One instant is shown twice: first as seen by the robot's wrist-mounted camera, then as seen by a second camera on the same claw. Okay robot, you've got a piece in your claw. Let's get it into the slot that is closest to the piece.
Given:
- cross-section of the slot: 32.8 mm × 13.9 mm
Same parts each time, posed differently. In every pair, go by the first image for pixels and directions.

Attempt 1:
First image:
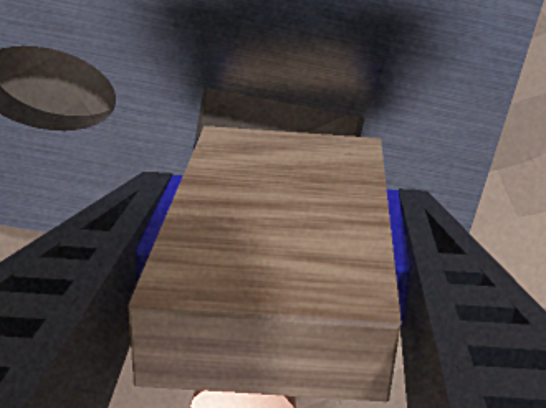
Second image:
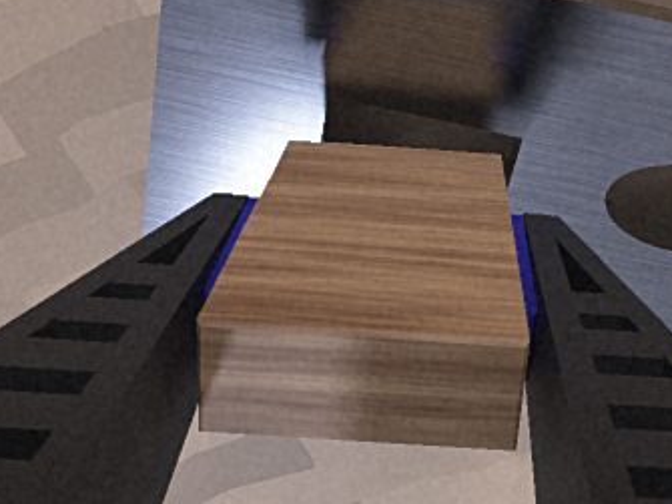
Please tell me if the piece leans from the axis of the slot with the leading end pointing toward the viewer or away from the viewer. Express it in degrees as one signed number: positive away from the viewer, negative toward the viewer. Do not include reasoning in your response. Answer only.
-6.5

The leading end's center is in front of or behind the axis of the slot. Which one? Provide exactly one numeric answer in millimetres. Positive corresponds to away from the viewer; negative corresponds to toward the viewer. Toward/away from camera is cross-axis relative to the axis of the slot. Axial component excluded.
0

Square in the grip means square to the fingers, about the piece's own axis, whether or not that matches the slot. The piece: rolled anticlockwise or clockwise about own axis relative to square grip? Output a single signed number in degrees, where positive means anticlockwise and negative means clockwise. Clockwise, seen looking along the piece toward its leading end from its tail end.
-0.1
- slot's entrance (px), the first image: (278, 133)
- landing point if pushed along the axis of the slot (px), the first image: (293, 136)
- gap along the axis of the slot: 11 mm

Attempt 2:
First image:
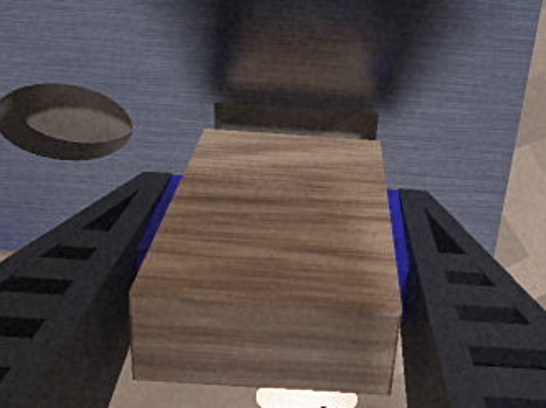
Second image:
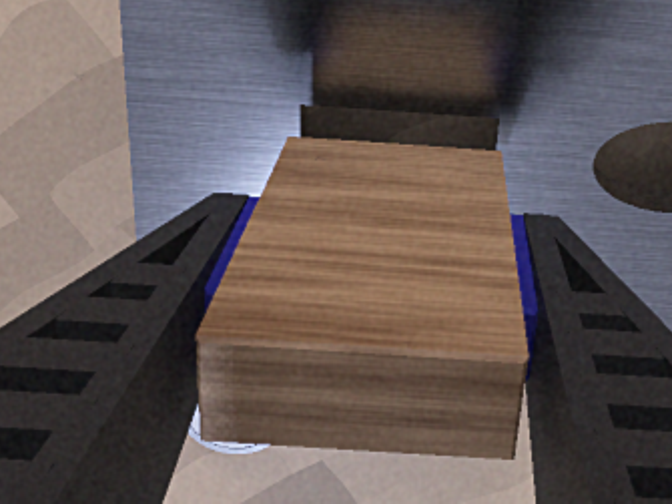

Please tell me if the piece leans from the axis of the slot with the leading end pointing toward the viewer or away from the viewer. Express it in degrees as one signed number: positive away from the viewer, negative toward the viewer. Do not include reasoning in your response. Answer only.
0.0

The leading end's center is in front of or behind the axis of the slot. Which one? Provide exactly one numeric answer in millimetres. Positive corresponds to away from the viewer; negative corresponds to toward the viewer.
0

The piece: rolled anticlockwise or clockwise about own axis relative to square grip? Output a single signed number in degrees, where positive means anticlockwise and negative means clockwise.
0.0
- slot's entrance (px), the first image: (294, 138)
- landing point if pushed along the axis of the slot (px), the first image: (294, 138)
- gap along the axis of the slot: 10 mm

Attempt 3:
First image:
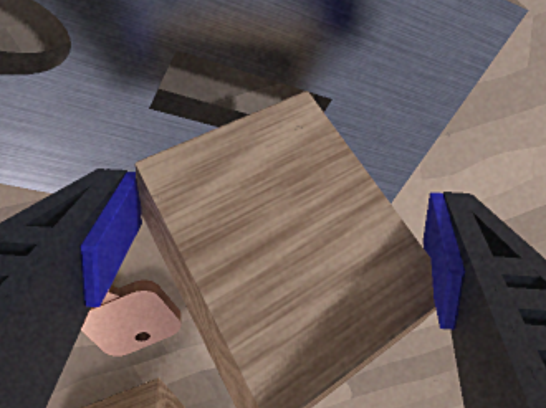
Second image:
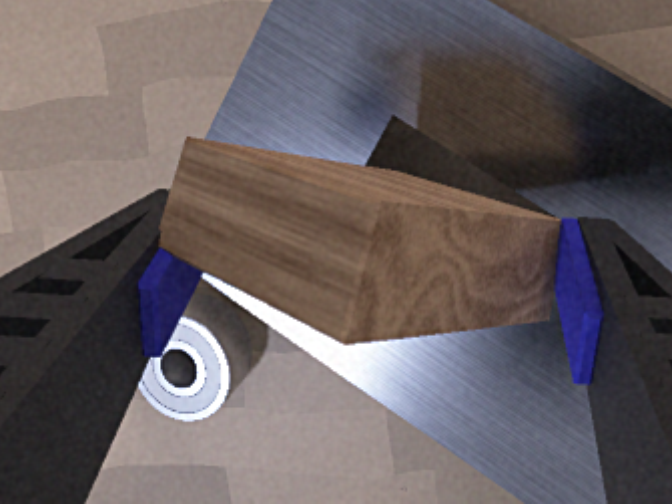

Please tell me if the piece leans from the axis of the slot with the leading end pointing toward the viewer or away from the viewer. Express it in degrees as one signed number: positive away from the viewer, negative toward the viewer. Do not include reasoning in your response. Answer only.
-22.6

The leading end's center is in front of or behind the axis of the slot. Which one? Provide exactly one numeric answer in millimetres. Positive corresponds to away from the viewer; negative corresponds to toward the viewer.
-1

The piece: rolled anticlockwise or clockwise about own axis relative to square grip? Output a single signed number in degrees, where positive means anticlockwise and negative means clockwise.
-11.9
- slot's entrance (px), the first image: (244, 103)
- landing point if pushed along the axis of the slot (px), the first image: (220, 102)
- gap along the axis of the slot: 12 mm

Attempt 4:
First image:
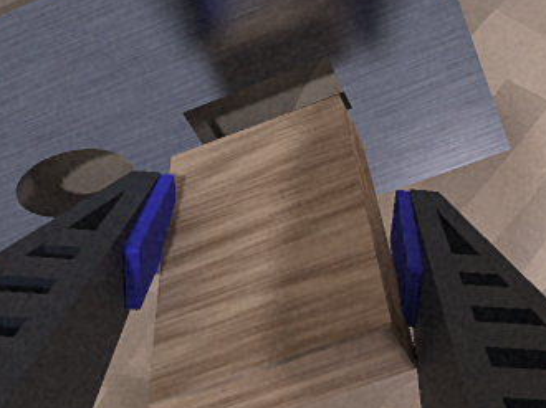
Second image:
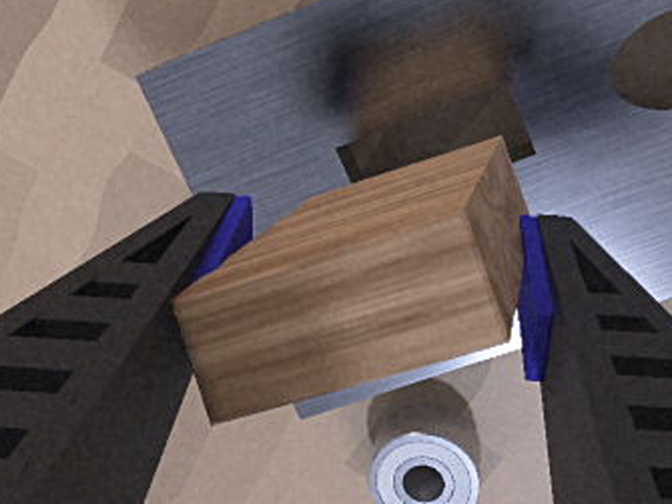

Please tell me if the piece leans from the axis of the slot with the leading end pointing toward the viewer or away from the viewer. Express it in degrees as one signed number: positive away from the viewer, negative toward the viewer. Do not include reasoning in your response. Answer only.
-8.2

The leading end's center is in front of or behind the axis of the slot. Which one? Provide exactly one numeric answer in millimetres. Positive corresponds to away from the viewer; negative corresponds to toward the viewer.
-3

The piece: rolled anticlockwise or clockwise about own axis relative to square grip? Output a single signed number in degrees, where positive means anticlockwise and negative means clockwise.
23.7
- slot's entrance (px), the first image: (267, 110)
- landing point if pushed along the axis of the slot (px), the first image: (272, 97)
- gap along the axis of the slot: 16 mm

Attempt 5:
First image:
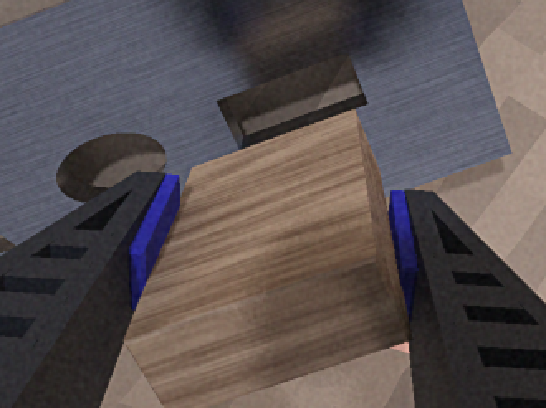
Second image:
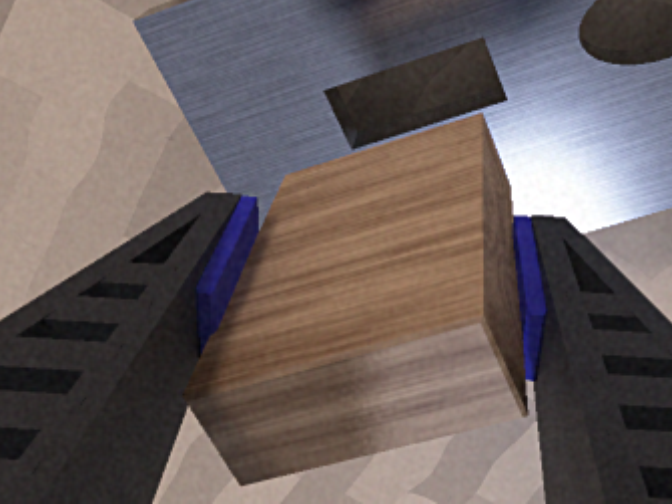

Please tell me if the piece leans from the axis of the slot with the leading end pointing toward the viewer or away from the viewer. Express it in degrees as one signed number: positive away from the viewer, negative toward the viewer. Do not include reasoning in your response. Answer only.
-0.1

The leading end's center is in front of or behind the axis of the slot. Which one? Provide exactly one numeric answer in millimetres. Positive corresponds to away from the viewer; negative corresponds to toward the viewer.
0

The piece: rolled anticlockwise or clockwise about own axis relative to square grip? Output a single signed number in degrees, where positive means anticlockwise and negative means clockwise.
25.0
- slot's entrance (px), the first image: (292, 102)
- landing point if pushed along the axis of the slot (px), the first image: (292, 103)
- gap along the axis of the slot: 29 mm
